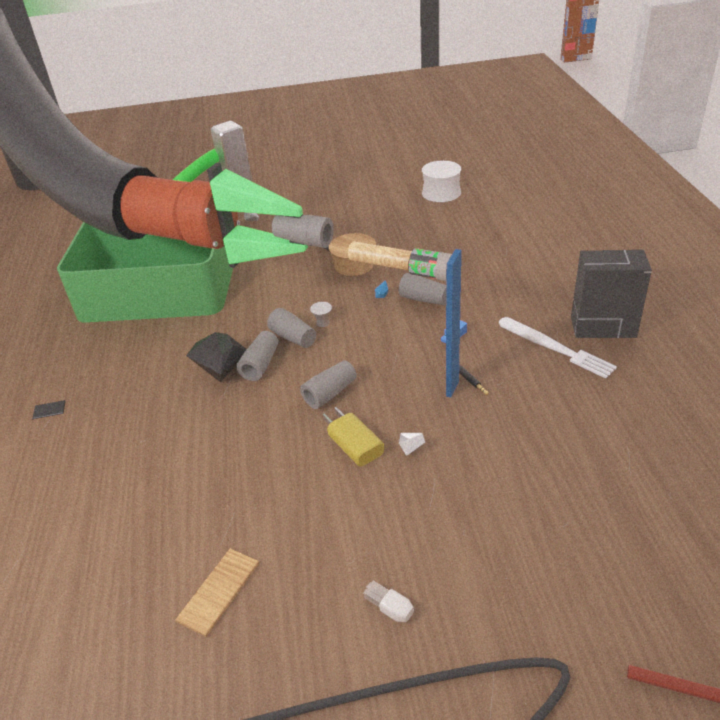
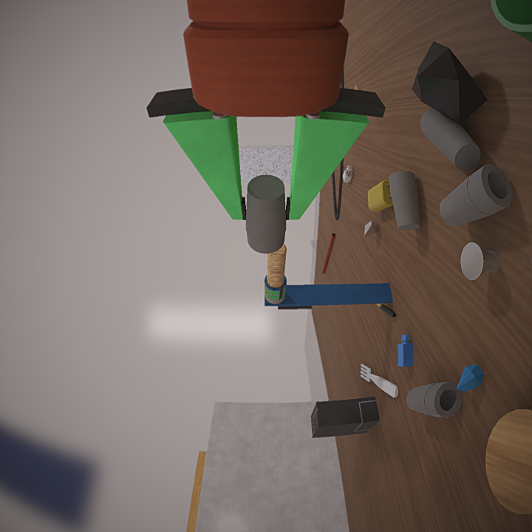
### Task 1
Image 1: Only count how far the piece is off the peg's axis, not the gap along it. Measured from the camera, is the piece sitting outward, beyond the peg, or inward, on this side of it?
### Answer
Outward
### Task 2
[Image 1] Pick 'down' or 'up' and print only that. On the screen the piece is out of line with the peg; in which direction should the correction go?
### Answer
down
